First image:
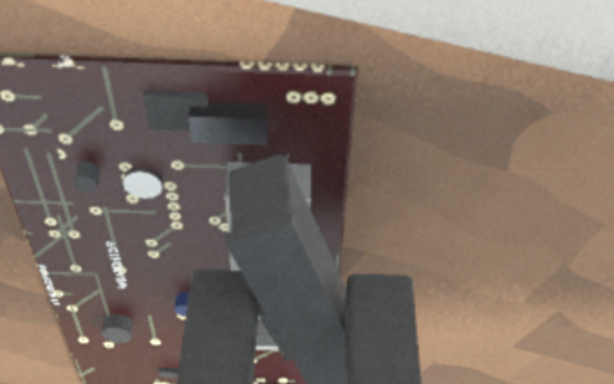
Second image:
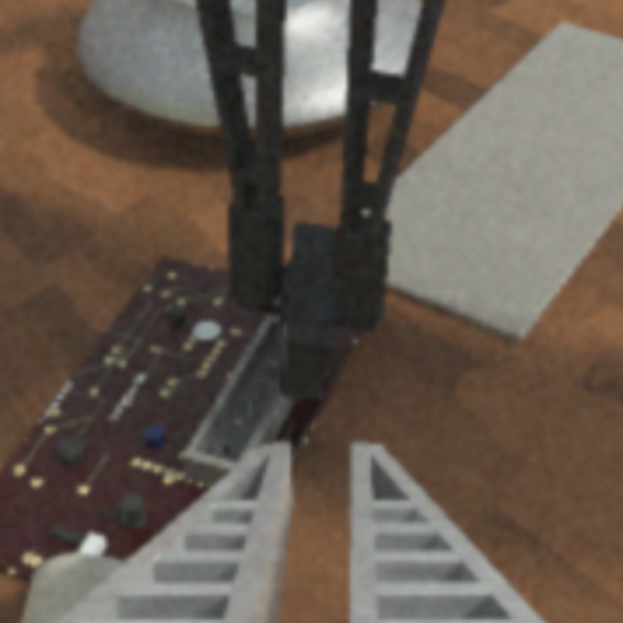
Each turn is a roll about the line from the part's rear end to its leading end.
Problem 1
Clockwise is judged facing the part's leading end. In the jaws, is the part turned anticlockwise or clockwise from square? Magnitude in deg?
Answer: 20° clockwise
